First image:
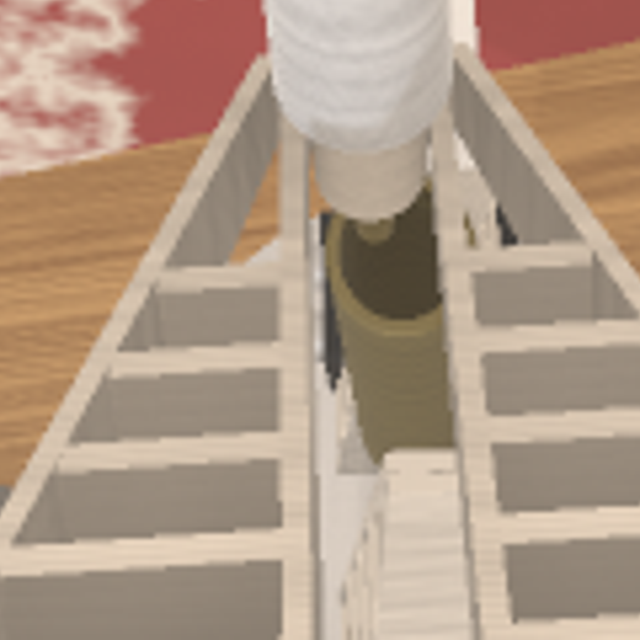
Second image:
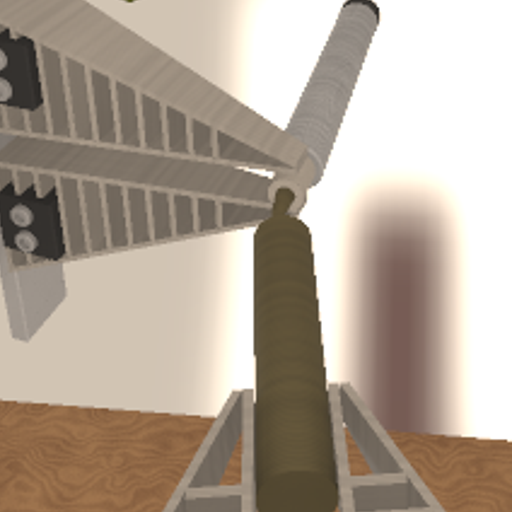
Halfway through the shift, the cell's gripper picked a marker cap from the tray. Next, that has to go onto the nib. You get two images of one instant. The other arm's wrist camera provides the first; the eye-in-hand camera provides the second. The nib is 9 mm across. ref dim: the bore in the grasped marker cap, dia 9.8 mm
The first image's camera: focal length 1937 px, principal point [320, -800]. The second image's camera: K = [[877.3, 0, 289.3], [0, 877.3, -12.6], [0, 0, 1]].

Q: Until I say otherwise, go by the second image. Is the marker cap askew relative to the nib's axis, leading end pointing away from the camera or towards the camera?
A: away

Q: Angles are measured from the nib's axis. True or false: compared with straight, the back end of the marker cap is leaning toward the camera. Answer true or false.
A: true
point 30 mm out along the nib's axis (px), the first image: [391, 443]
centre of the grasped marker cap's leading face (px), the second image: [282, 238]
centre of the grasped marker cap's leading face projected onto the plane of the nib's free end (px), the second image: [293, 210]
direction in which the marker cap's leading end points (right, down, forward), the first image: [-0.06, -0.68, -0.73]

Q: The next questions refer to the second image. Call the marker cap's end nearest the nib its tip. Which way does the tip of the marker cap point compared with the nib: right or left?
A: Left

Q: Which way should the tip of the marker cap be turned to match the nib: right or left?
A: Right
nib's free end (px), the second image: [277, 215]

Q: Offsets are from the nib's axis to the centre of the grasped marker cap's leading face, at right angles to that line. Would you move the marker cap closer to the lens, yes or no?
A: No

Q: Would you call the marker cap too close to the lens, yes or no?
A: Yes
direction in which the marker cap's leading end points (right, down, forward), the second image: [-0.04, -0.38, 0.92]
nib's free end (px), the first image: [374, 225]
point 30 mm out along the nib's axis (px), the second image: [235, 315]
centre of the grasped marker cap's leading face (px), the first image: [400, 250]
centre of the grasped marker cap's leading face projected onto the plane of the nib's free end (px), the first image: [396, 178]
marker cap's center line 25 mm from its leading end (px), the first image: [409, 332]
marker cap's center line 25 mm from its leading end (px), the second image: [287, 329]
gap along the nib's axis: 9 mm

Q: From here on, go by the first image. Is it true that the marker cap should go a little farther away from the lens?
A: No

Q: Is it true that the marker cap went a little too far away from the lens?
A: Yes

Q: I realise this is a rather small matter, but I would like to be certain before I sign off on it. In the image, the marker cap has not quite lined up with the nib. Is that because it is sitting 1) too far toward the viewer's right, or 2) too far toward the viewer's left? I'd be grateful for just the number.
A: 1
